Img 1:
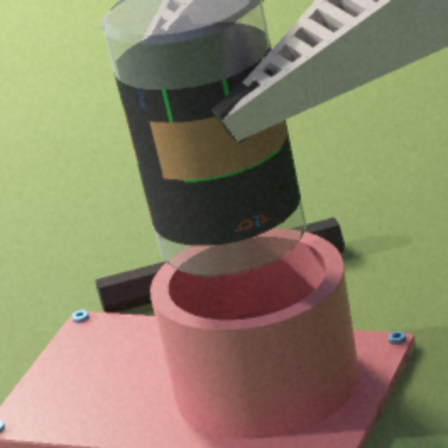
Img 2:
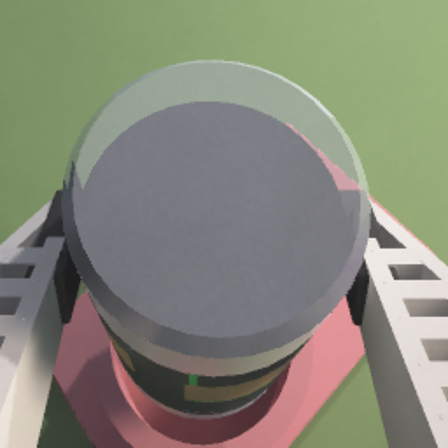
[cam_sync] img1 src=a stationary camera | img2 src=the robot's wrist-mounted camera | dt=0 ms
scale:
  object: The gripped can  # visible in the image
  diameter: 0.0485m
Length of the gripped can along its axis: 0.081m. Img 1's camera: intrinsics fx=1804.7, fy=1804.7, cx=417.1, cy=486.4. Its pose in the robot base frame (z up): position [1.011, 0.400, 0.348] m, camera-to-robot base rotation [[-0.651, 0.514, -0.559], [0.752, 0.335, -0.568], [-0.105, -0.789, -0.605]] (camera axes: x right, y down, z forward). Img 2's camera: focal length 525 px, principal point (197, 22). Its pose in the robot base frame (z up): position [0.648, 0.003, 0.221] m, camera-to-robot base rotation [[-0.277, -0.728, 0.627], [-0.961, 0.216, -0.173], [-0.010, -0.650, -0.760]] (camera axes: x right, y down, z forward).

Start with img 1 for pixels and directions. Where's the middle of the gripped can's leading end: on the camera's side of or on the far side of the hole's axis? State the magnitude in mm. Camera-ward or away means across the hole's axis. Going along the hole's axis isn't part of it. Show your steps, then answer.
Leading end at (234, 241), hole at (247, 276)
Gap along the axis ≈ 14.3 mm
Pushed straight in, it lands at (241, 278)
Its miss has a component of 0.8 px towards the camera
Scale that way ≈ 1.52 px/mm
Offset = 0.8 / 1.52 = 0.5 mm
=> camera's side, 0.5 mm
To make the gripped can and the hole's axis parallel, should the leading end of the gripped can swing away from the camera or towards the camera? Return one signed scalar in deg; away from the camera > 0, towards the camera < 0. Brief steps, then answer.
If it were straight, the gripped can would be seen about 61° from end-on
It's seen about 62° from end-on
Its top leans 62 - 61 = 1° away from the camera, so its leading end points towards the camera
=> +1
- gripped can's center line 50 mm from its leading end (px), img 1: (202, 99)
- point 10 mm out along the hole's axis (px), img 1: (242, 250)
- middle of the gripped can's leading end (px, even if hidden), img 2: (202, 308)
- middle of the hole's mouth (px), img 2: (201, 328)
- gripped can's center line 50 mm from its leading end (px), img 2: (209, 244)
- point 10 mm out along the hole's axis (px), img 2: (201, 320)
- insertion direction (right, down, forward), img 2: [0.01, 0.65, 0.76]
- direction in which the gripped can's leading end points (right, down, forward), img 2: [-0.02, 0.67, 0.75]
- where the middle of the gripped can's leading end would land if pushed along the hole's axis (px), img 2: (202, 320)
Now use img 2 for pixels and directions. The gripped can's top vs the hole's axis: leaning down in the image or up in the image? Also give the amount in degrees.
up, 1°
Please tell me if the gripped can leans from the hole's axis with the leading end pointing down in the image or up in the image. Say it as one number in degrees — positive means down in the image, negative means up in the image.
+1
